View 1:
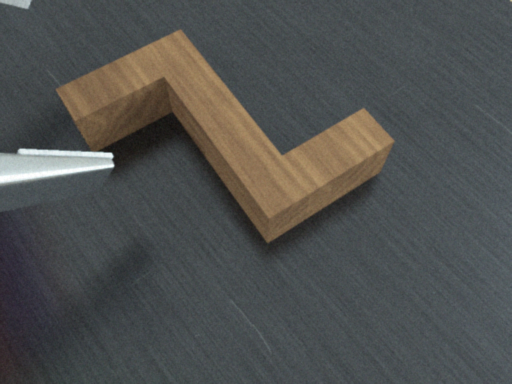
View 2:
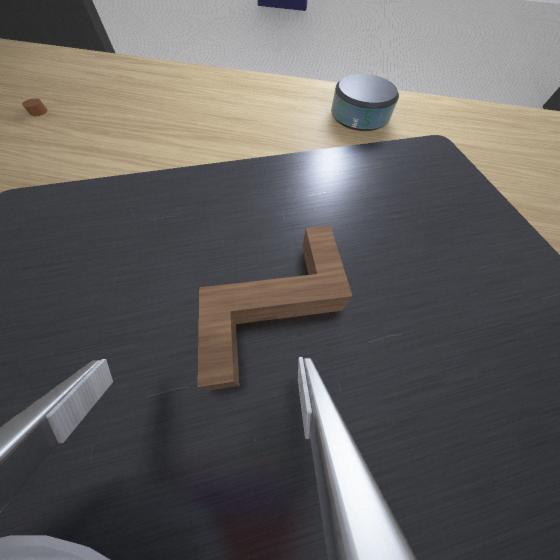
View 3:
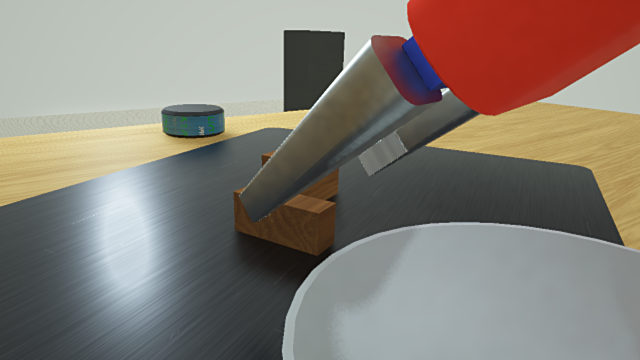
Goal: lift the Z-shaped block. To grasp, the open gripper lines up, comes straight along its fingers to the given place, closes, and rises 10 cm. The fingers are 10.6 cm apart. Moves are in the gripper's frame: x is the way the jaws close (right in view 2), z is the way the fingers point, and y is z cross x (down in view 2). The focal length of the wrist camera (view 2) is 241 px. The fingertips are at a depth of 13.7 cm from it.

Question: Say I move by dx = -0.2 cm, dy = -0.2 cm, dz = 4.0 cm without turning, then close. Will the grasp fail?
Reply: No
